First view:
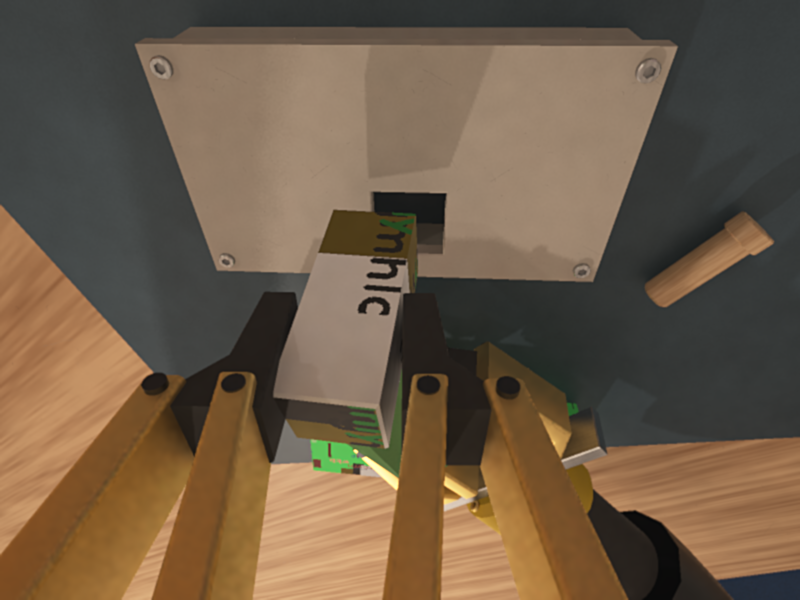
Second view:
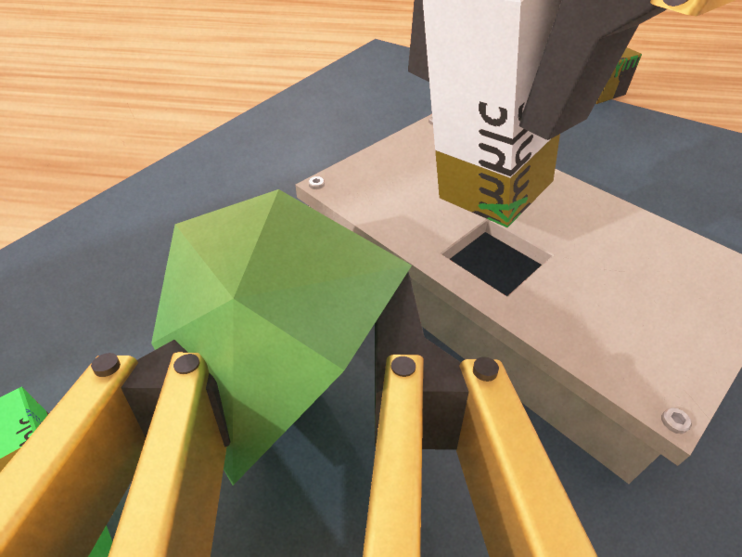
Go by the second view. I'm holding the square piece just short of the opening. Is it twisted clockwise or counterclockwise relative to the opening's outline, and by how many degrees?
Counterclockwise, 2 degrees.
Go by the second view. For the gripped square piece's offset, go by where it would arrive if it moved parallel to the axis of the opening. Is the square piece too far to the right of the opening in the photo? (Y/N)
N
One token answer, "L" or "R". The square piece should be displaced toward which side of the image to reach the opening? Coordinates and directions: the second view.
R
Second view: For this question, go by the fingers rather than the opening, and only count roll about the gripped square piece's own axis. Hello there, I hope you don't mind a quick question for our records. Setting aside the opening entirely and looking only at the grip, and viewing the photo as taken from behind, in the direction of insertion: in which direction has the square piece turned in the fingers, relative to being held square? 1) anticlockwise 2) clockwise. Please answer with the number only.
1
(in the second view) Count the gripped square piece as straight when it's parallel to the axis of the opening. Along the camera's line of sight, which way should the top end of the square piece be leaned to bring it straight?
Away from the camera
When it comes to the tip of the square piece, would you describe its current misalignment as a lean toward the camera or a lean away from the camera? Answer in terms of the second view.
Away
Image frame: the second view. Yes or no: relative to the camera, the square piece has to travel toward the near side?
Yes
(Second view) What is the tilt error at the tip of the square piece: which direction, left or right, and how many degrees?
Right, 9°
